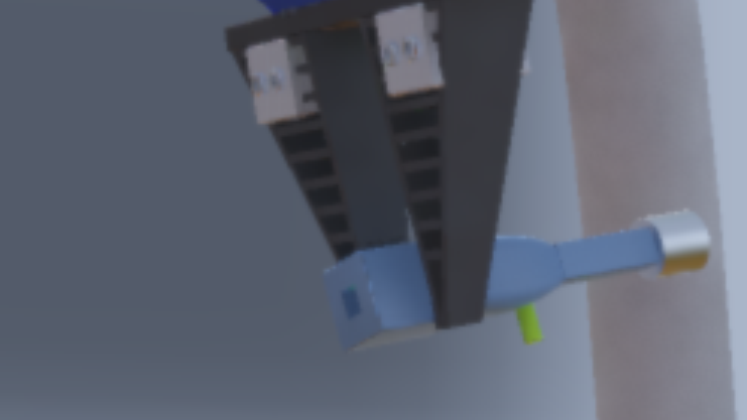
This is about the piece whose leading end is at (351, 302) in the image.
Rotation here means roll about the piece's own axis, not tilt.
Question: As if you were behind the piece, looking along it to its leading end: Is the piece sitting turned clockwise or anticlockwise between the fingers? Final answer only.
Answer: Clockwise

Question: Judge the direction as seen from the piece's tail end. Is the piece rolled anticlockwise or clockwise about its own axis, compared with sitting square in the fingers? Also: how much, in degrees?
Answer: Clockwise, 13°

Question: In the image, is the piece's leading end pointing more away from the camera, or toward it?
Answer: Toward
